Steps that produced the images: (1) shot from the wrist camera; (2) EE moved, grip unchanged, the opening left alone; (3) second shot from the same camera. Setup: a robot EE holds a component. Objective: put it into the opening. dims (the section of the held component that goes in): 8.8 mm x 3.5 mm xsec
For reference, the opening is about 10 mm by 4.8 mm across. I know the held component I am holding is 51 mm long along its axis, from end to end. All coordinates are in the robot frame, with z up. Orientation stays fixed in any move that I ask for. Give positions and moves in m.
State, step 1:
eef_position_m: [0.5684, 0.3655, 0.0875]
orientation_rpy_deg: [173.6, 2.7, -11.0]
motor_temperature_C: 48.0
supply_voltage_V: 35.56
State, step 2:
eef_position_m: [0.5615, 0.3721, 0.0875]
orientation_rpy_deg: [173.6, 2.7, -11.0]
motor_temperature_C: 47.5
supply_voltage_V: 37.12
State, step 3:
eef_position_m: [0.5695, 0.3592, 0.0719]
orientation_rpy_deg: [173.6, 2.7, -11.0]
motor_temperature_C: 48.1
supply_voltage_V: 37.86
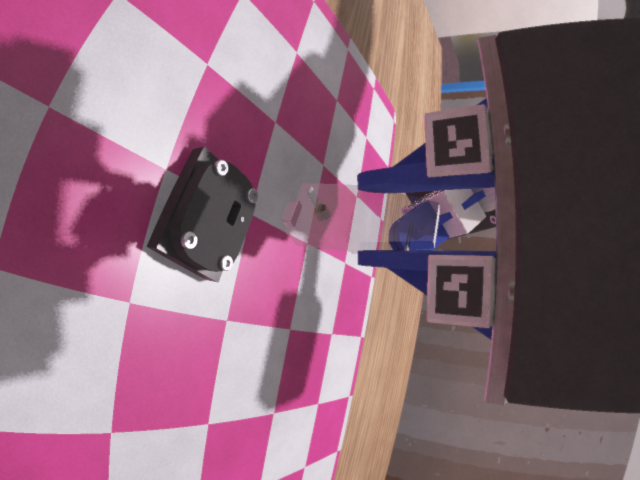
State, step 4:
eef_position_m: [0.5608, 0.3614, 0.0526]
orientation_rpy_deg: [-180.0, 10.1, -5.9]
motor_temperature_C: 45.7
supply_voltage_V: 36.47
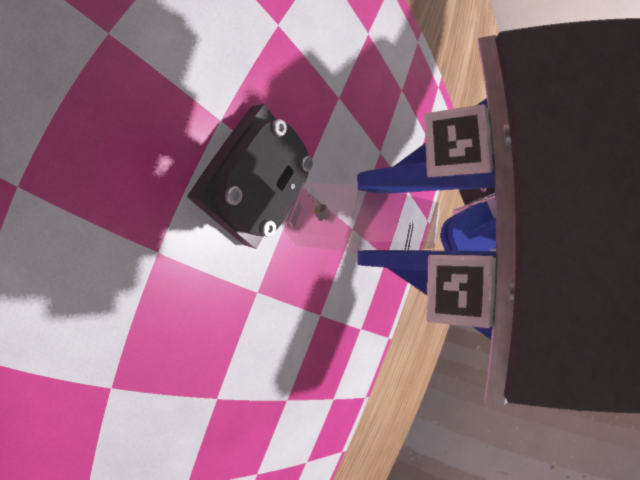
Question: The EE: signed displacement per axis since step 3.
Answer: [-0.0087, 0.0022, -0.0193]
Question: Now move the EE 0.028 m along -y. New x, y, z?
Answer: [0.5608, 0.3334, 0.0526]
